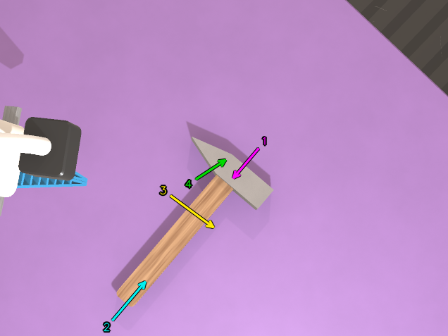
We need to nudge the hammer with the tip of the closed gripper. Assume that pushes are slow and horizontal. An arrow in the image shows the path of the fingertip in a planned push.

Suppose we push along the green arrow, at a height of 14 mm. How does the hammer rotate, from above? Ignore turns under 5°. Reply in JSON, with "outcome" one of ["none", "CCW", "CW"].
{"outcome": "CW"}
